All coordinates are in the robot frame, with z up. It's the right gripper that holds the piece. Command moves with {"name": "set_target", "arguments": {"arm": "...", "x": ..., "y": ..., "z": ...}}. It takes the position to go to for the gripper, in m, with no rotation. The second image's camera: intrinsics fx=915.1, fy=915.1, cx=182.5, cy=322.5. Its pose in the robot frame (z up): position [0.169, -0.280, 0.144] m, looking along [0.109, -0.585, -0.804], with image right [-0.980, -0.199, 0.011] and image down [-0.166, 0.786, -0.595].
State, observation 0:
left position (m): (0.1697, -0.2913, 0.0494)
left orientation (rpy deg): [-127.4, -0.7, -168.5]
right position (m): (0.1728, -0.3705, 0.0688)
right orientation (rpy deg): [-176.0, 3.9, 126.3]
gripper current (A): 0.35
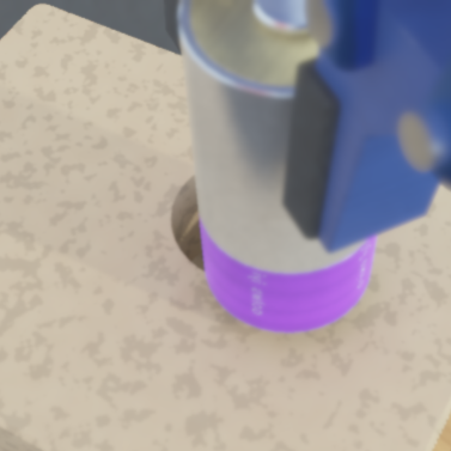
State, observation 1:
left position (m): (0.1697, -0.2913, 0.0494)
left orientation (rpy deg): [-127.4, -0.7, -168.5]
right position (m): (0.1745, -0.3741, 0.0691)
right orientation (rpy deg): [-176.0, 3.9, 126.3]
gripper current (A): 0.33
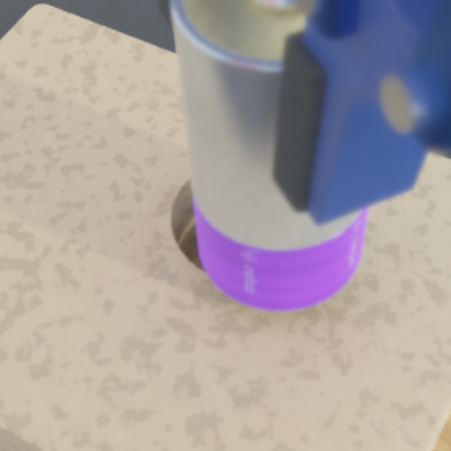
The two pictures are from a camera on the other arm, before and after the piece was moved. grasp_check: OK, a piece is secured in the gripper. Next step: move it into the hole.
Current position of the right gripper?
(0.1745, -0.3741, 0.0691)
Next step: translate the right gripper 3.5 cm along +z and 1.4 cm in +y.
{"name": "set_target", "arguments": {"arm": "right", "x": 0.1745, "y": -0.3601, "z": 0.1041}}
